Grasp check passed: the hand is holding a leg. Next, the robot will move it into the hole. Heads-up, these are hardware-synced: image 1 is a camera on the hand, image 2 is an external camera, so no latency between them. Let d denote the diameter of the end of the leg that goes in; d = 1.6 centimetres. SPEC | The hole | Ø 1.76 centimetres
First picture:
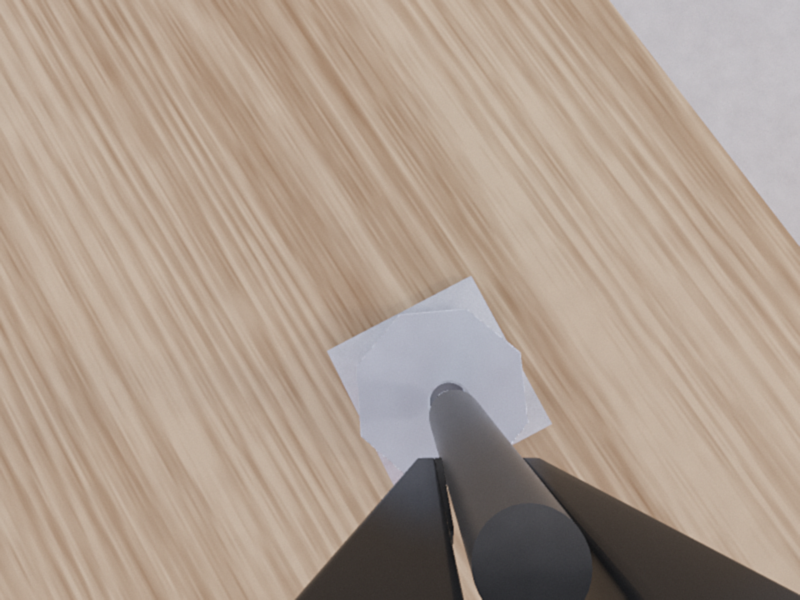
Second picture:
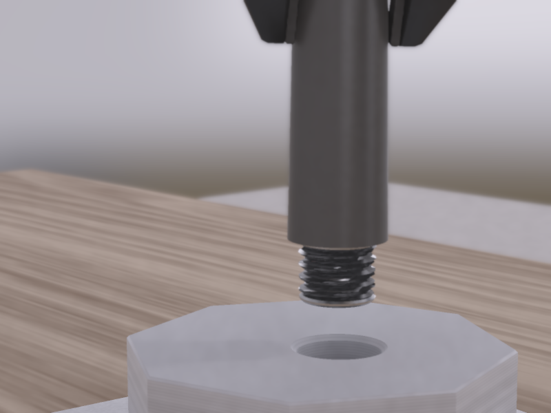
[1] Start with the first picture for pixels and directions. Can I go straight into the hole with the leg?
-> Yes. It's lined up and straight, so guide it straight in.
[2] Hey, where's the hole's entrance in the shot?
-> (449, 402)
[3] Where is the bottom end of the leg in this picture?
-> (451, 408)
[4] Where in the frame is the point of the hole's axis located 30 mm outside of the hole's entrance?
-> (459, 422)
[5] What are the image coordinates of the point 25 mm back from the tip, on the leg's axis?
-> (460, 427)
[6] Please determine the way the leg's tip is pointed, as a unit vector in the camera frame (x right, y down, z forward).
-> [0.02, 0.07, 1.00]
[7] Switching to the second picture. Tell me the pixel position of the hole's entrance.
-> (339, 346)
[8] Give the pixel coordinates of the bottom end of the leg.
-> (336, 299)
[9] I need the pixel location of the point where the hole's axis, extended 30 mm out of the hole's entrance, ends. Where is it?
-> (339, 202)
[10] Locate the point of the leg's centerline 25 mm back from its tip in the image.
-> (338, 178)
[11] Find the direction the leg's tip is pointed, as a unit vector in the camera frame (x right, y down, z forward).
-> [0.00, 0.99, 0.16]
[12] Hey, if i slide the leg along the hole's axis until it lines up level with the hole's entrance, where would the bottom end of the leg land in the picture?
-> (336, 346)
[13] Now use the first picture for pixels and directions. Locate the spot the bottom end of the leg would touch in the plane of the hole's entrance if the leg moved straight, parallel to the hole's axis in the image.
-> (448, 402)
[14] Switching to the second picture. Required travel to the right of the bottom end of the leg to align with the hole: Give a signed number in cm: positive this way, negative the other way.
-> 0.05
